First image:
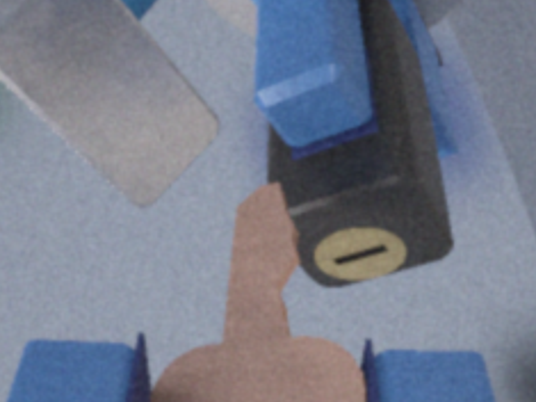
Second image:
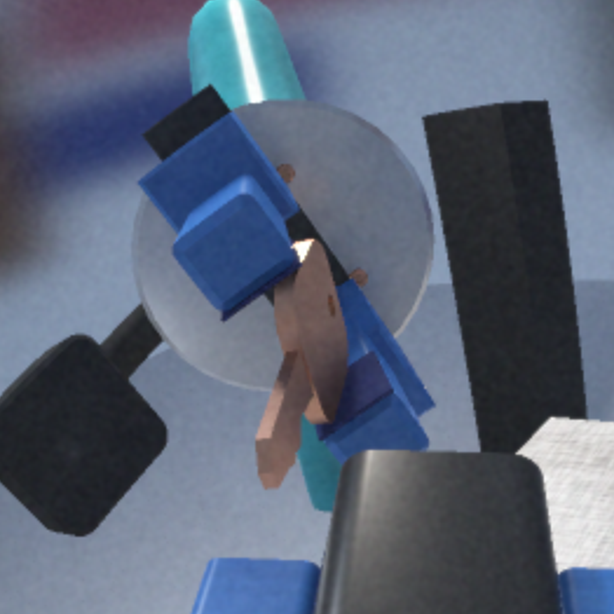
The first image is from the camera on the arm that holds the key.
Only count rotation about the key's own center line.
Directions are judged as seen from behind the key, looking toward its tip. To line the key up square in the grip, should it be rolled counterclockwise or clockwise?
Clockwise
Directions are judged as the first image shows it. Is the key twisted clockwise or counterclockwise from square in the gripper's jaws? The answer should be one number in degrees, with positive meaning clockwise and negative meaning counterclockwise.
-21.1
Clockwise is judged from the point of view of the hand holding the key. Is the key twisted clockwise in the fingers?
No
